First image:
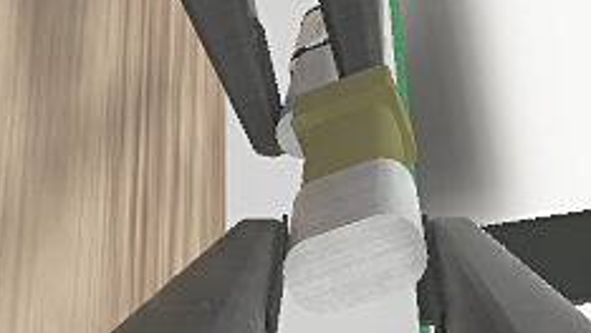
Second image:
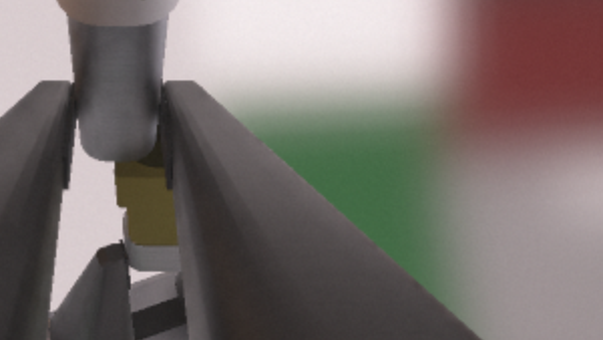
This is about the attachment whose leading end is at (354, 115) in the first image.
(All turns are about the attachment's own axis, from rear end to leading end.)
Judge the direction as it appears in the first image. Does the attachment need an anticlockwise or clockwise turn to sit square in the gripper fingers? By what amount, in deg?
20.1 deg clockwise
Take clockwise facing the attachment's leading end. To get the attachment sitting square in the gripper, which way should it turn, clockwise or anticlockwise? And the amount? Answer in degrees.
20.1 deg anticlockwise
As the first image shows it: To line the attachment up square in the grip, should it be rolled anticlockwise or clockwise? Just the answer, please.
clockwise
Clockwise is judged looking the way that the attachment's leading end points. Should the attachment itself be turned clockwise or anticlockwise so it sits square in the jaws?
clockwise
